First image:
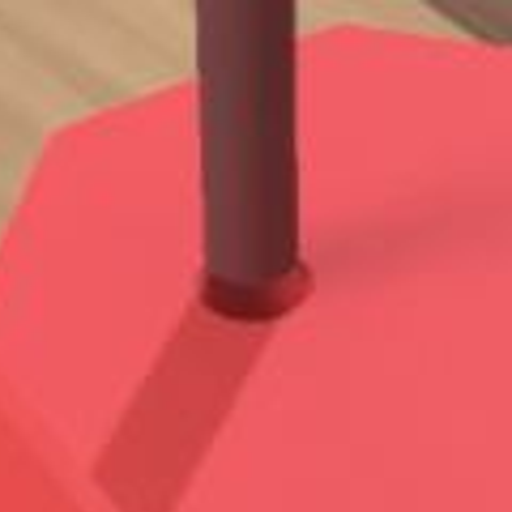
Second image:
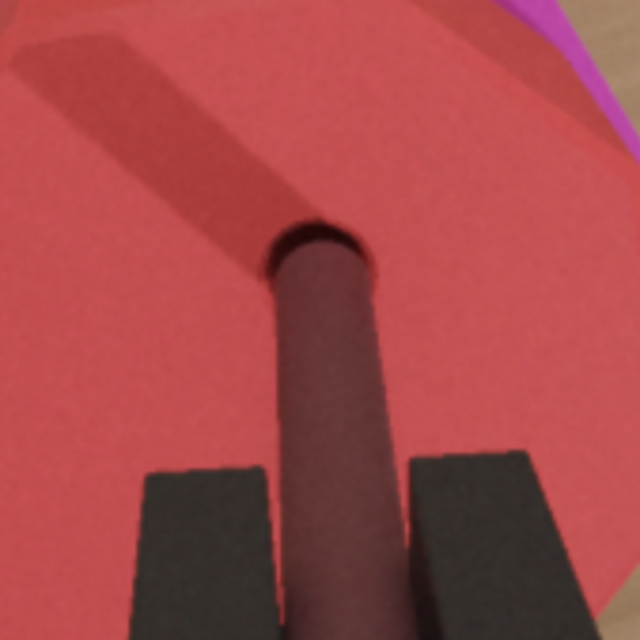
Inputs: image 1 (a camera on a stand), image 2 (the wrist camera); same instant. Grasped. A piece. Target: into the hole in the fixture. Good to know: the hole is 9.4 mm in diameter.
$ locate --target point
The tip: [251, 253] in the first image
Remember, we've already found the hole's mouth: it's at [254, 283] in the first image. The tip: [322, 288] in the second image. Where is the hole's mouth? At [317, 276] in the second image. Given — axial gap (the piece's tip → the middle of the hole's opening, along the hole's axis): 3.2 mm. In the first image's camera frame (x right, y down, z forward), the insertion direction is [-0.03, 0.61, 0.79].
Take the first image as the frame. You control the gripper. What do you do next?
It's lined up and straight, so slide it straight in.
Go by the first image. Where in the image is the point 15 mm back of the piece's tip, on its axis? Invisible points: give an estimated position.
[248, 118]
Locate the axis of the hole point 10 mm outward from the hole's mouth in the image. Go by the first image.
[248, 194]
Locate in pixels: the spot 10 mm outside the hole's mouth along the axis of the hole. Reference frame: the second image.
[324, 315]
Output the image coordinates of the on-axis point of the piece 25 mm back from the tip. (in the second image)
[332, 406]
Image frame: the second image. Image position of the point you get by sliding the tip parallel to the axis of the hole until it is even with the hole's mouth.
[320, 275]
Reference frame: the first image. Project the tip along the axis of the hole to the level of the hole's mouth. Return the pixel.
[253, 281]
